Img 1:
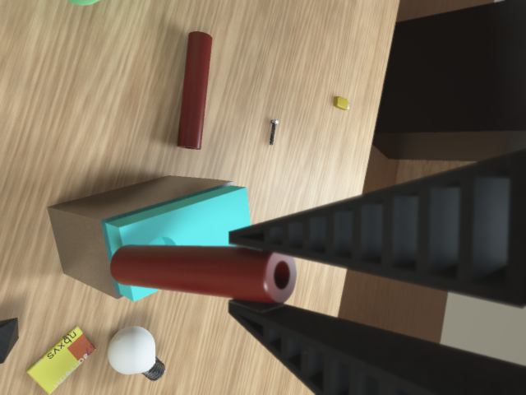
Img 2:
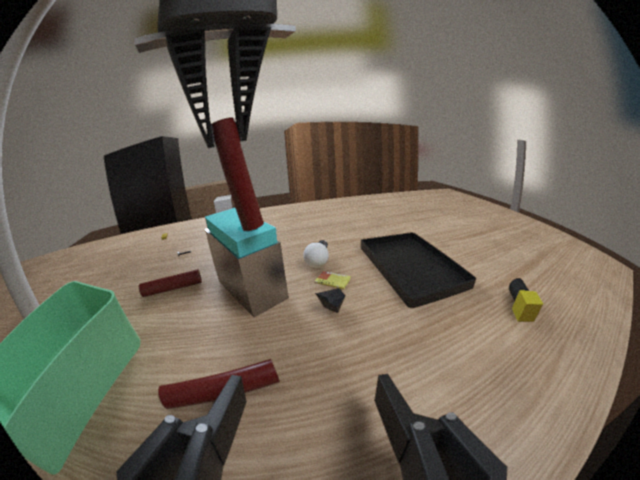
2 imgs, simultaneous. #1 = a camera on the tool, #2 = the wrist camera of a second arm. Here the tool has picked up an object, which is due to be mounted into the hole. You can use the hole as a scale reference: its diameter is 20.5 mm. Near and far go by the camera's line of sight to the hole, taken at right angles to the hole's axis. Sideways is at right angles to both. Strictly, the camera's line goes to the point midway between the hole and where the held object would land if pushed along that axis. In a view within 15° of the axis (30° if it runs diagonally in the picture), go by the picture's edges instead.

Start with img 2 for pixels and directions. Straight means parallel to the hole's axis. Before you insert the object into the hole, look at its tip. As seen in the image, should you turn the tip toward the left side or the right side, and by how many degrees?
The left side, 11 degrees

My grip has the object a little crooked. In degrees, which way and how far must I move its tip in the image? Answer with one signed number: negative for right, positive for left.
11°

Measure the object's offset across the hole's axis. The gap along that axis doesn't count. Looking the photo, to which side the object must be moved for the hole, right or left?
Left

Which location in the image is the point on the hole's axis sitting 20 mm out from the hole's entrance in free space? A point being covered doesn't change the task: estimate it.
[246, 205]

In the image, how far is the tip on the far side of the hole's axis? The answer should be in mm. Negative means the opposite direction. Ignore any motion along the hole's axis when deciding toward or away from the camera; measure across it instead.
-22.0

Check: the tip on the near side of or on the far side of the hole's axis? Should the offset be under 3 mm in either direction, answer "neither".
Near side

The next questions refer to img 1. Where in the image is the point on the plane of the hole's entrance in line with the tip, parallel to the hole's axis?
[119, 260]

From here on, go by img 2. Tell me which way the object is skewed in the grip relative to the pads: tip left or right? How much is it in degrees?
6° right

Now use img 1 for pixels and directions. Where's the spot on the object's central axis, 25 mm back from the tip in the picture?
[163, 267]

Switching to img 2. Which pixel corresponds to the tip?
[253, 226]

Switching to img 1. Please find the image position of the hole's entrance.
[161, 256]

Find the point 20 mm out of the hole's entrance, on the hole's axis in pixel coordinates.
[183, 265]

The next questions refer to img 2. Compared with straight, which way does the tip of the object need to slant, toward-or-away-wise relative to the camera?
Away from the camera

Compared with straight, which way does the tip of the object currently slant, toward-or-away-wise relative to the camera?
Toward the camera

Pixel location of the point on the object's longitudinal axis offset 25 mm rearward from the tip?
[243, 196]

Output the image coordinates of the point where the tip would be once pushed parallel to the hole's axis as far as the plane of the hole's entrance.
[254, 237]

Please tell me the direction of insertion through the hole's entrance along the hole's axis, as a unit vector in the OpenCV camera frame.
[0.01, 0.90, 0.44]

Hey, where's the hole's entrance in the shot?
[249, 227]

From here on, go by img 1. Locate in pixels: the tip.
[128, 264]

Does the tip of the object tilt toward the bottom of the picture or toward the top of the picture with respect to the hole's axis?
Down

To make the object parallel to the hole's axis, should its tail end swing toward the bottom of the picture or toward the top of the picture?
Down
